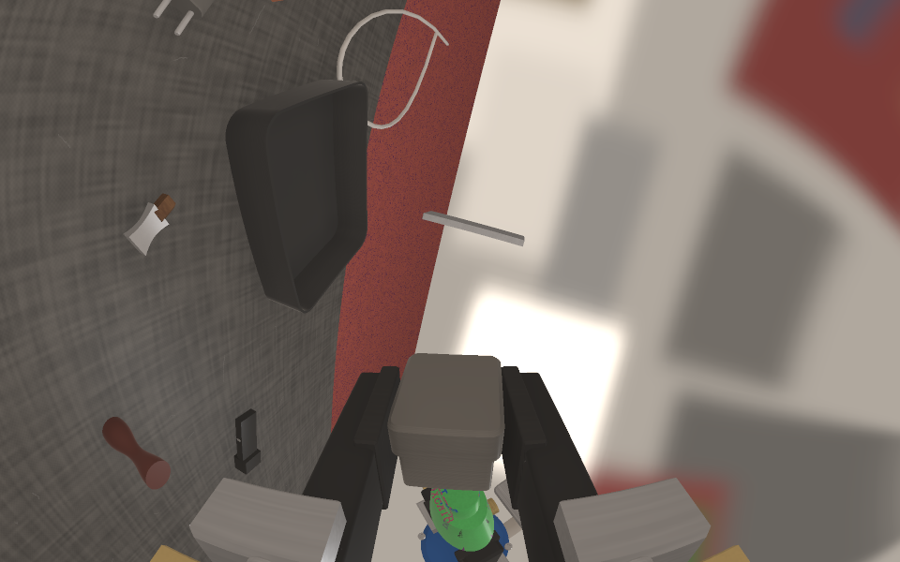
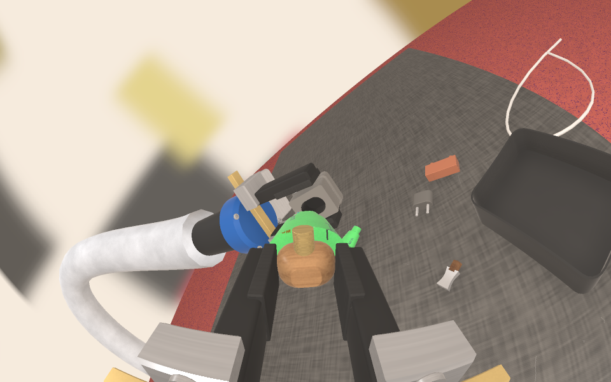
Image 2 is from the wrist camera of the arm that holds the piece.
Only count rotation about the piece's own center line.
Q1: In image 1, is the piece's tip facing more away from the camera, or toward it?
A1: toward

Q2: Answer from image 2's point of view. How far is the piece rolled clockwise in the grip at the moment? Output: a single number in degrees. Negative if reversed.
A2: -4

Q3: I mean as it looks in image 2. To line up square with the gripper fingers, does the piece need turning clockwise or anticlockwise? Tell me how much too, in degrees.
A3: 4° clockwise

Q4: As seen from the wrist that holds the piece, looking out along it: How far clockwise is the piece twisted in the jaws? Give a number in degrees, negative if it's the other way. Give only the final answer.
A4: -4
